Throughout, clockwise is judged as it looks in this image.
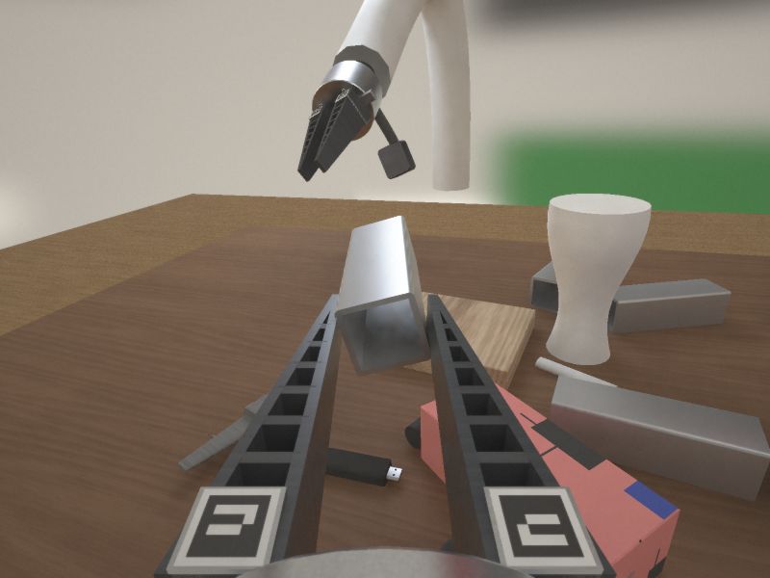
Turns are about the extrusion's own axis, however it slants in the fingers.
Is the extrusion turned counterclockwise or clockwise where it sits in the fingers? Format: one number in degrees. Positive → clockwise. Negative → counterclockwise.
-16
